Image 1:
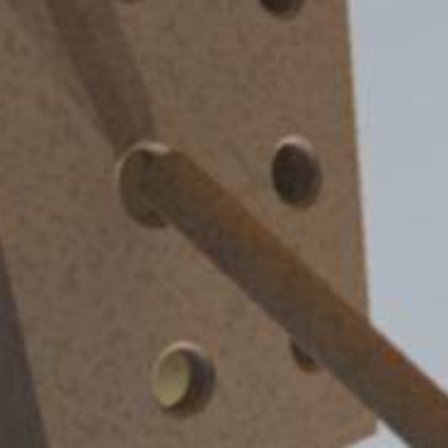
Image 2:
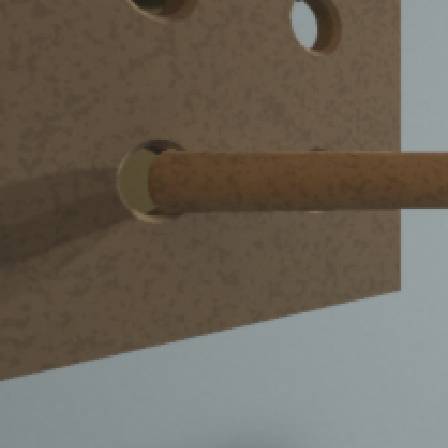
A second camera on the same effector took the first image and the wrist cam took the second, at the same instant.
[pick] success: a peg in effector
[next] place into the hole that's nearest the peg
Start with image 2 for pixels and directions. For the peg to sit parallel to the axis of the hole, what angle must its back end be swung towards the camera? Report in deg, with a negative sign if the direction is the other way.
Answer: 33
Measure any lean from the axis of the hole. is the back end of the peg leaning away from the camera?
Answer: yes
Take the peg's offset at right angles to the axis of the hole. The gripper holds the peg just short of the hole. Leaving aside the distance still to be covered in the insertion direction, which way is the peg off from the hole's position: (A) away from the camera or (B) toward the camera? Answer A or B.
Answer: B
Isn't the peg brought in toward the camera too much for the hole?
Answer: Yes
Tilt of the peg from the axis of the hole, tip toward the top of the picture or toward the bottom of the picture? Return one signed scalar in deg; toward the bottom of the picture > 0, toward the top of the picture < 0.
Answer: 0
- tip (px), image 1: (160, 172)
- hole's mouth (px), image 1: (153, 185)
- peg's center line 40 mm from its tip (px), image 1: (401, 396)
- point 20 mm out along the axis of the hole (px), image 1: (280, 197)
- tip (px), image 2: (157, 181)
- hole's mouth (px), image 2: (160, 181)
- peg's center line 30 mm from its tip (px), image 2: (428, 180)
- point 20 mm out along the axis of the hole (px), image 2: (293, 180)
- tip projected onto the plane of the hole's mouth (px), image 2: (147, 181)
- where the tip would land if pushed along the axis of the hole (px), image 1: (151, 172)
